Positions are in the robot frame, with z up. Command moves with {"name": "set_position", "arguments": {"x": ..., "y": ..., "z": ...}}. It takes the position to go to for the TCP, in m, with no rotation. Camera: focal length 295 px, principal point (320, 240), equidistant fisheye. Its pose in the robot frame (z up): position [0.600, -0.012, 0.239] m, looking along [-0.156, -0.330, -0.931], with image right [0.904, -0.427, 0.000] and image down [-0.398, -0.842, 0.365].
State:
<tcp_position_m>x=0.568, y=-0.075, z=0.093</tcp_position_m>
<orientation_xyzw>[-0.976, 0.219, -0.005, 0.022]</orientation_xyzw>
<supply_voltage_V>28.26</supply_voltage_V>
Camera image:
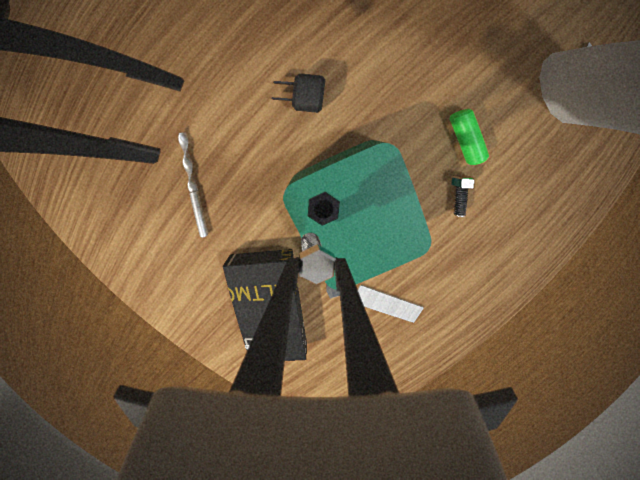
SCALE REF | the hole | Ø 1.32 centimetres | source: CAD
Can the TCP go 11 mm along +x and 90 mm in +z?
{"name": "set_position", "arguments": {"x": 0.579, "y": -0.075, "z": 0.183}}
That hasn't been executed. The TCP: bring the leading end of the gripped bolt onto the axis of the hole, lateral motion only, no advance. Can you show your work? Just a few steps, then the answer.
Now at x=0.568, y=-0.075, z=0.093
Move by x=0.014, y=0.010, z=0.000
x: 0.568 + 0.014 = 0.582
y: -0.075 + 0.010 = -0.065
z: 0.093 + 0.000 = 0.093
Answer: {"name": "set_position", "arguments": {"x": 0.582, "y": -0.065, "z": 0.093}}
